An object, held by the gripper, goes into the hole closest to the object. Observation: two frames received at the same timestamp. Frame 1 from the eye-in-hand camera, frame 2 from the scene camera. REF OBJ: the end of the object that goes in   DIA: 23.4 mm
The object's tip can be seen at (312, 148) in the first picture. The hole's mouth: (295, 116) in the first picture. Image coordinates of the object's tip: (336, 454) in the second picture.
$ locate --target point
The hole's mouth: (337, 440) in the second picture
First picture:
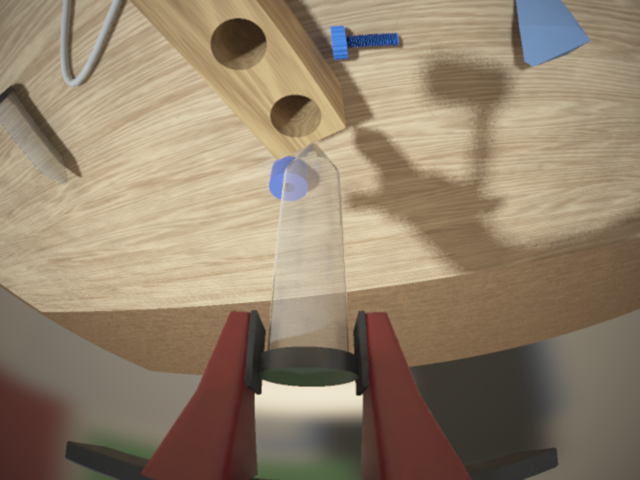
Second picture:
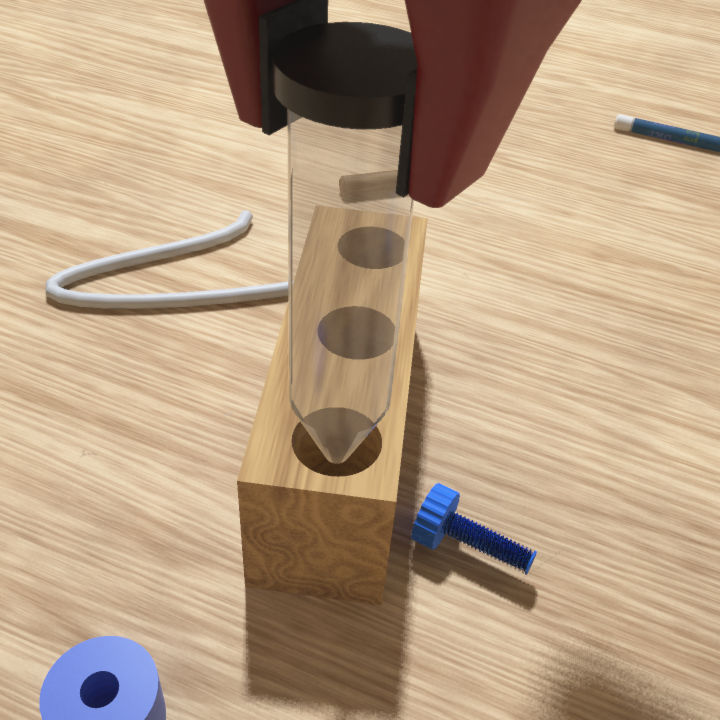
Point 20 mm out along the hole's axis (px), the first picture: (292, 140)
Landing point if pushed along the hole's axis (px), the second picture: (335, 481)
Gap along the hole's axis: 10.8 mm
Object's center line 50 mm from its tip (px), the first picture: (310, 232)
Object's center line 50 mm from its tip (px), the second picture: (345, 298)
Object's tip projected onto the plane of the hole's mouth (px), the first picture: (313, 135)
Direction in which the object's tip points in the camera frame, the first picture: [0.00, -0.80, 0.60]
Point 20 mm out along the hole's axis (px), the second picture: (339, 388)
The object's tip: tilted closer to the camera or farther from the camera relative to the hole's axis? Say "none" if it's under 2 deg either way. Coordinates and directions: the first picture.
none
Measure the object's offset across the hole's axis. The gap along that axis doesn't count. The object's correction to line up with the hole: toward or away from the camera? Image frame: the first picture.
Toward
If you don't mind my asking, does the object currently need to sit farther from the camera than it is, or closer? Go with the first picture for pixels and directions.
closer
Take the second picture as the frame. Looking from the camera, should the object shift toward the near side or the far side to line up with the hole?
Far side
